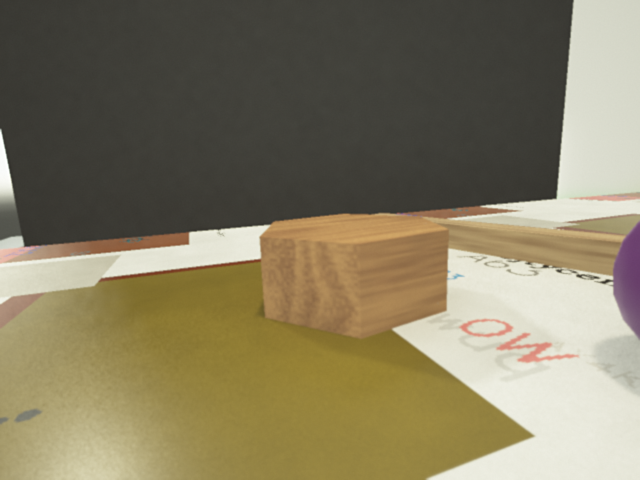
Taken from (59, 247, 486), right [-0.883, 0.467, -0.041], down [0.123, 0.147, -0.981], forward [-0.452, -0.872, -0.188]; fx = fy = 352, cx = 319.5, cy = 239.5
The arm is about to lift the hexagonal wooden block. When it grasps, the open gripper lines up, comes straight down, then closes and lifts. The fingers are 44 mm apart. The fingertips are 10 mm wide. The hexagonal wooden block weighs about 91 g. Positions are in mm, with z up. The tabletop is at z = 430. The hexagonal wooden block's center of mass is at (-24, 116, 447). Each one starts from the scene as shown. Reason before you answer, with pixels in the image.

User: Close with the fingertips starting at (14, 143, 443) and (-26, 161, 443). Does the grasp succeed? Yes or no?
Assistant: Open fingertips: (298, 306) and (426, 297)
Their height above the table: 13 mm
Way in: clear.
The fingers overlap it by 20 mm from their tips.
They meet a corner or a slope.
That's too steep for friction to hold.
Answer: No

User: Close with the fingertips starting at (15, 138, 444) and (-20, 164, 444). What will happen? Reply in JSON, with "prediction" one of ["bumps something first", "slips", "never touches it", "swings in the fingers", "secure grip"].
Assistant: Open fingertips: (290, 297) and (420, 299)
Their height above the table: 14 mm
Way in: clear.
The fingers overlap it by 19 mm from their tips.
They meet a corner or a slope.
That's too steep for friction to hold.
Answer: {"prediction": "slips"}
